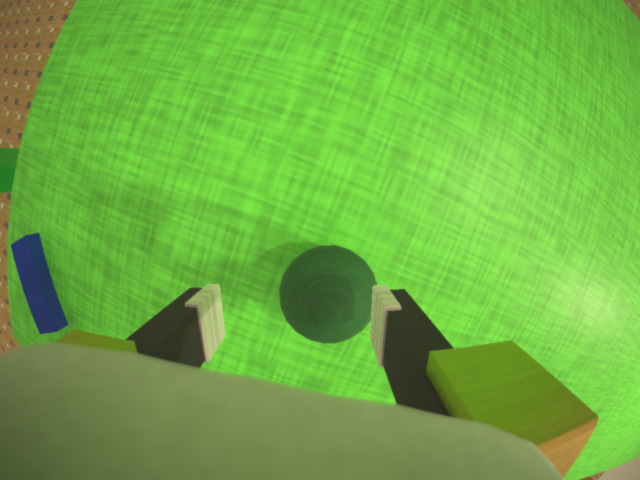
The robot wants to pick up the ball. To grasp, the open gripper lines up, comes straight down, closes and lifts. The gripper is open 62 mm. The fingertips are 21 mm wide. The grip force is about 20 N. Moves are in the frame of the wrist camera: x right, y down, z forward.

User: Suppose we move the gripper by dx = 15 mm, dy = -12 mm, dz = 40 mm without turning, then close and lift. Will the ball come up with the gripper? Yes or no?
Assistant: Yes
